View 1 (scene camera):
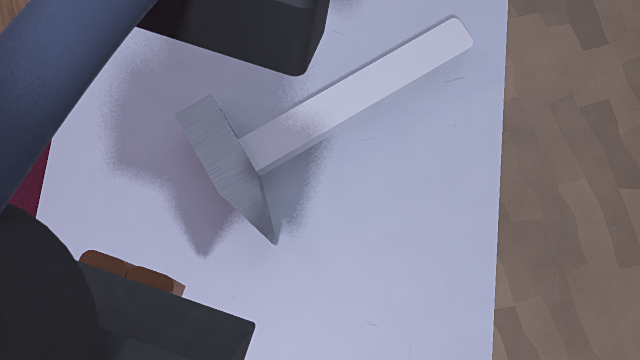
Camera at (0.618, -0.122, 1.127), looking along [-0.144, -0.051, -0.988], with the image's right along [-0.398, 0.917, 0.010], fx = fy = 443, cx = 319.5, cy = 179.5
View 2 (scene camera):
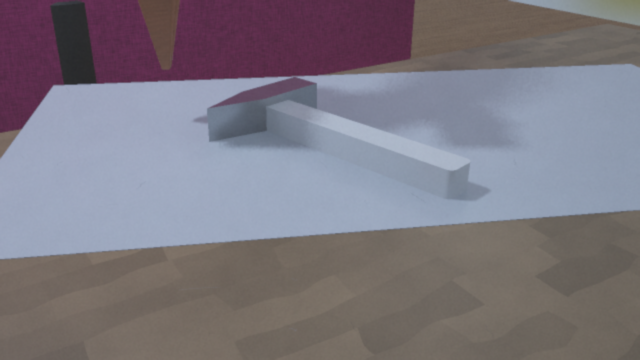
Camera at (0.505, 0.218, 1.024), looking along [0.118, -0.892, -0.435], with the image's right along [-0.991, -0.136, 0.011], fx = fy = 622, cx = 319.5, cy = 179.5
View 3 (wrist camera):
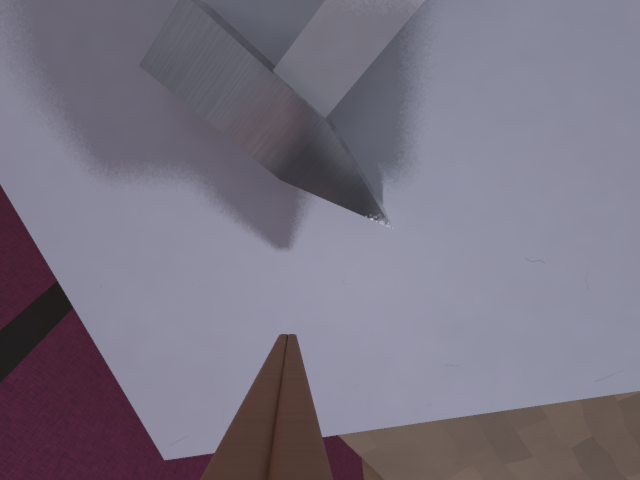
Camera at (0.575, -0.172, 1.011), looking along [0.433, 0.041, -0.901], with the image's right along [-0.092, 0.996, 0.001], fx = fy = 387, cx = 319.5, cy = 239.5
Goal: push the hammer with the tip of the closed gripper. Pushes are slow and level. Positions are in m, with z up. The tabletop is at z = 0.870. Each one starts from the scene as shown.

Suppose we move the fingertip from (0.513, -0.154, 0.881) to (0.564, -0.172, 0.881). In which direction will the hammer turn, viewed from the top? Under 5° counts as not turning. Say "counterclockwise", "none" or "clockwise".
clockwise

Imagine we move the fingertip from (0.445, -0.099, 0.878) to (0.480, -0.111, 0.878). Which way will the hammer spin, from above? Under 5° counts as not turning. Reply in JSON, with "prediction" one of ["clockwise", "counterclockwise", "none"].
{"prediction": "none"}

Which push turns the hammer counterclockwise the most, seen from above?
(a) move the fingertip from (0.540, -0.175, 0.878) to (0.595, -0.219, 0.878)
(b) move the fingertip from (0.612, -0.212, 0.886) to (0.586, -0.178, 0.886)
(a)

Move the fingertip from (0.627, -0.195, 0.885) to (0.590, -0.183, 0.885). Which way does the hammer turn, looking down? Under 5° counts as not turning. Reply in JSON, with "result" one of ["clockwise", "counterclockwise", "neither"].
{"result": "neither"}

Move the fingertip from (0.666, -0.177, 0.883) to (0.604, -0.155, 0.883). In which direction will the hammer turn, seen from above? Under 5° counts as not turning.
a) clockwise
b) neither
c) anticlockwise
c

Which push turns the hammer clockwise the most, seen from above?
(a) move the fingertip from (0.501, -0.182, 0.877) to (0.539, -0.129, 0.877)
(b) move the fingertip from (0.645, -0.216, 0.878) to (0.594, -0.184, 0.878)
(a)

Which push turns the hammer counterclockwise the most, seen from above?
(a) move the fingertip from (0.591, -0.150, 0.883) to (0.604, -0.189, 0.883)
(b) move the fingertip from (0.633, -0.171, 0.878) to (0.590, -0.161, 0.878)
(b)

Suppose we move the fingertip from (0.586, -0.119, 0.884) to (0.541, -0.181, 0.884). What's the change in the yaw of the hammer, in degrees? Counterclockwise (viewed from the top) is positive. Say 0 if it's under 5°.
42

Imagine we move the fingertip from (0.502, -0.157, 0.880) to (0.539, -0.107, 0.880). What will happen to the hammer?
It slides, and turns clockwise by about 25° (seen from above).

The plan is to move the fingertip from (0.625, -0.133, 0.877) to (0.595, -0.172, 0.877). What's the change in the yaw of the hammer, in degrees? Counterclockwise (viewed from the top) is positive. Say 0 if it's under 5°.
-13

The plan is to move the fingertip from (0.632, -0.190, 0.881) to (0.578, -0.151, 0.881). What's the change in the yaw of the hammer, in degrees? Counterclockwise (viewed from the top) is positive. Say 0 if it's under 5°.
53

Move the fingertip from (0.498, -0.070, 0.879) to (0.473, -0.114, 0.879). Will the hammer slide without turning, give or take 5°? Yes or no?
No
